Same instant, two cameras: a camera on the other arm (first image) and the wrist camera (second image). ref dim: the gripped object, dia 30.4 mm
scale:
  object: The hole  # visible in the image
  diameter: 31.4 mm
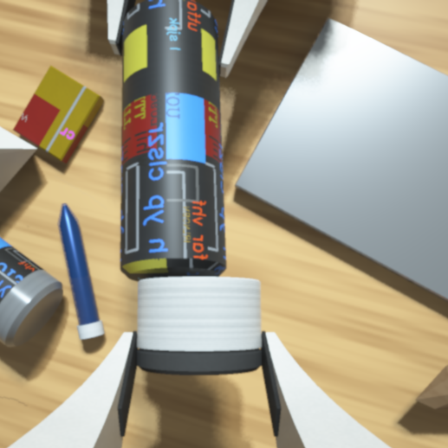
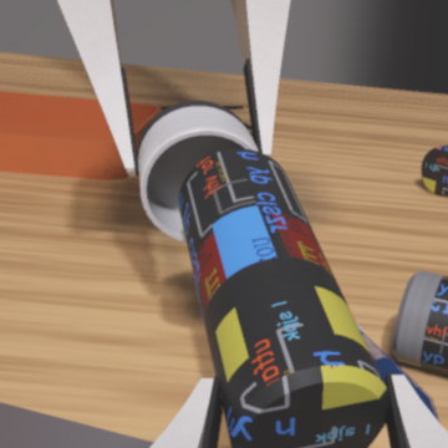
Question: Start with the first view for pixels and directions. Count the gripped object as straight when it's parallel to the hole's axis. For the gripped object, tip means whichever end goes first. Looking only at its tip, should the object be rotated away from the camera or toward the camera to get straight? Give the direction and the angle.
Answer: Away from the camera, 6°
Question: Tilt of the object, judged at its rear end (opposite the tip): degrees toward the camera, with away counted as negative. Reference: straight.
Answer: -6°
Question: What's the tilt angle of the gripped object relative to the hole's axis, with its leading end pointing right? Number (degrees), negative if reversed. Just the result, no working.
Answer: 1
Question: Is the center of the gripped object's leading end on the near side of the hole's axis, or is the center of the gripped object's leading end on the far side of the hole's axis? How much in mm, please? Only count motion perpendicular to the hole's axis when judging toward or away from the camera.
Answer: Far side, 2.0 mm
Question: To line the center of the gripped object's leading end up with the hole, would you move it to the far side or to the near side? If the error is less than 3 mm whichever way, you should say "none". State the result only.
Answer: none
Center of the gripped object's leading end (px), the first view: (173,276)
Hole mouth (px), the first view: (199,281)
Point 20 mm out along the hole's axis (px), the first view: (199,211)
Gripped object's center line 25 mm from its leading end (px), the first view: (172,193)
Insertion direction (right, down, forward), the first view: [0.00, 0.99, -0.11]
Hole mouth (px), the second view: (206,190)
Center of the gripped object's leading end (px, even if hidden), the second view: (234,196)
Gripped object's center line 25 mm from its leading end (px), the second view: (252,249)
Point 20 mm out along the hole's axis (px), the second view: (215,225)
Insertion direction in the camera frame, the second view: [-0.24, -0.54, 0.81]
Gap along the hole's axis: 1.5 mm
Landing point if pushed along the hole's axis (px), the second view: (233,193)
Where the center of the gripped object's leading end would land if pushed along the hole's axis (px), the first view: (173,281)
